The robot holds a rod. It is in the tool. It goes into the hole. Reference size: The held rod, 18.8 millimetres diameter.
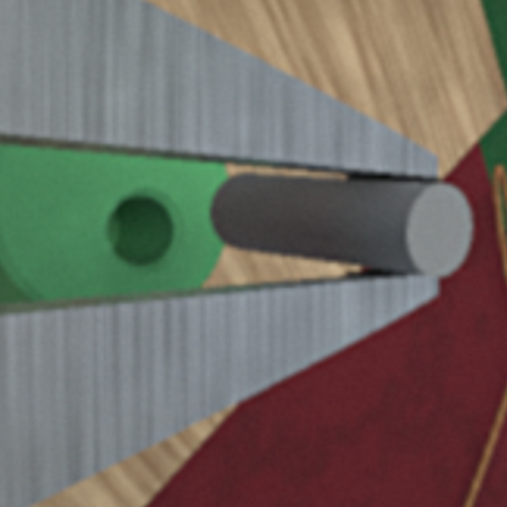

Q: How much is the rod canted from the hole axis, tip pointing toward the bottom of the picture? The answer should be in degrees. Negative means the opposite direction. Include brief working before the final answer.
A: Tip at x=247, y=211
50 mm back along its center line: x=401, y=226
If it were straight, that would be at x=426, y=210
The difference has a component of 16.3 px toward the bottom of the picture
At about 4.71 px/mm, that's 16.3 / 4.71 = 3.5 mm
Its rear end leans asin(3.5 / 50) = 4° that way, so its tip points toward the top of the picture
Final answer: -4
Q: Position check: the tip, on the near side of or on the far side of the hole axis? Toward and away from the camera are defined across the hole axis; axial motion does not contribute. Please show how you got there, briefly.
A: Tip at x=247, y=211, hole at x=147, y=230
Gap along the axis ≈ 42.8 mm
Pushed straight in, it lands at x=119, y=212
Its miss has a component of 28.3 px to the near side
Scale that way ≈ 3.6 px/mm
Offset = 28.3 / 3.6 = 7.9 mm
Final answer: Near side
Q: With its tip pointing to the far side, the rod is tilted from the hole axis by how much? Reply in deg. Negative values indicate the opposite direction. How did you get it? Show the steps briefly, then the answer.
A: If it were straight, the rod would be seen about 44° from end-on
It's seen about 35° from end-on
Its rear end leans 44 - 35 = 9° to the near side, so its tip points to the far side
Final answer: 9
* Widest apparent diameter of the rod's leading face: 78 px
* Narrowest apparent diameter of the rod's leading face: 71 px
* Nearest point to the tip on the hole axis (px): x=273, y=231
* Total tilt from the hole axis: 10°
